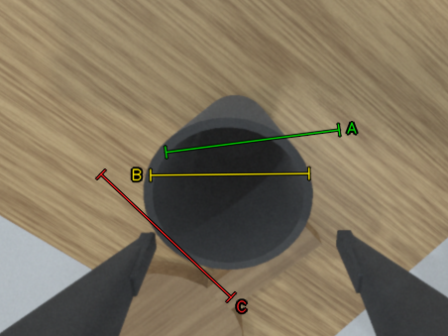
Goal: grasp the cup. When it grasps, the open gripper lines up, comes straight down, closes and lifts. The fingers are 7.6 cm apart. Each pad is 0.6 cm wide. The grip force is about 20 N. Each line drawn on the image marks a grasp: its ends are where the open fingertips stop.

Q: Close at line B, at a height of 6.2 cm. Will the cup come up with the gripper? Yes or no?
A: Yes
